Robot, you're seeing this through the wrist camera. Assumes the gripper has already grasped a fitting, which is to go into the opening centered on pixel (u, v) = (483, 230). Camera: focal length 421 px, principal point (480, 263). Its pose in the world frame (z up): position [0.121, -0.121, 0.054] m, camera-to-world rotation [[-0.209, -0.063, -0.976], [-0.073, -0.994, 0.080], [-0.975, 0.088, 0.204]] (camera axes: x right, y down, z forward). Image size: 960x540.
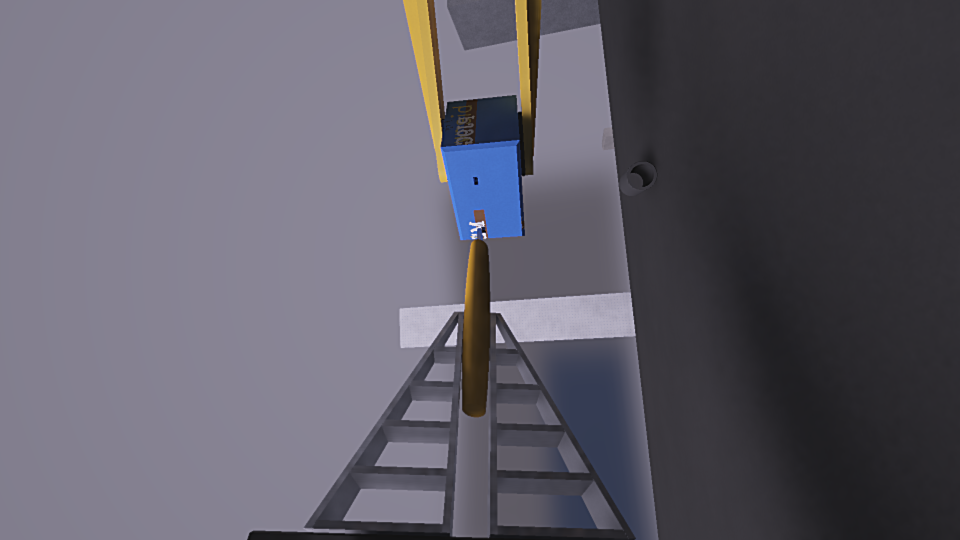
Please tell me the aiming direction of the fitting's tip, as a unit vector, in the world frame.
[-0.61, 0.79, 0.05]
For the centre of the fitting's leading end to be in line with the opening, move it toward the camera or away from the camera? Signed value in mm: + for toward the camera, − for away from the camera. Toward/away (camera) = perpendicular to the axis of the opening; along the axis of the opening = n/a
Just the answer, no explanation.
-25.7
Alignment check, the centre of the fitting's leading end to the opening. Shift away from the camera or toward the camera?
away
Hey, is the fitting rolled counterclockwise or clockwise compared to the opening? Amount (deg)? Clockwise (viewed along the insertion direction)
Unclear from this view: somewhere between 18° clockwise and 21° counterclockwise. I'd look again from closer, or from another side.
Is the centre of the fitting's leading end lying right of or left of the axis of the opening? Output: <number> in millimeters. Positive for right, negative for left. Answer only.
-1.5
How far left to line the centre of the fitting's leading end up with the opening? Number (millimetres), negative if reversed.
-1.5
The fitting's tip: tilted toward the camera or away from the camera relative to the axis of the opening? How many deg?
0°
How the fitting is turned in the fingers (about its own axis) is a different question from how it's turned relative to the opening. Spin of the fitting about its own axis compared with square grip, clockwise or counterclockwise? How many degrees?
Unclear from this view: probably between 14° clockwise and 25° counterclockwise. I'd look again from closer, or from another side.
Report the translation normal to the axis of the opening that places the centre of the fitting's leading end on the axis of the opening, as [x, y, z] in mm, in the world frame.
[-20.1, -15.5, 4.4]
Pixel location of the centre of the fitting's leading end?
(480, 231)
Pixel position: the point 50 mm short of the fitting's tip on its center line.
(476, 348)
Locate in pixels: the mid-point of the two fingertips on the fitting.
(477, 316)
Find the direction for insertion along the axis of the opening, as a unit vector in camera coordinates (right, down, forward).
[0.02, -0.75, 0.66]
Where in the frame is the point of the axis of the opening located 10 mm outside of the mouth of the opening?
(483, 245)
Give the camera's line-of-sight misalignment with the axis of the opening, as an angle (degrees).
44°
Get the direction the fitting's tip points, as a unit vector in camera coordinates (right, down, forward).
[0.02, -0.75, 0.66]
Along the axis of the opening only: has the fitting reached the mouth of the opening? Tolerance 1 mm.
no
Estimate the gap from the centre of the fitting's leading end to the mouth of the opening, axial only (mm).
27.6 mm
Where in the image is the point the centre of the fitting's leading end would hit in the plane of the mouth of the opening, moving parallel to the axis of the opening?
(481, 185)
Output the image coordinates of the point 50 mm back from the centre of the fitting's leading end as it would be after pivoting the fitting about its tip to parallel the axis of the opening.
(476, 348)
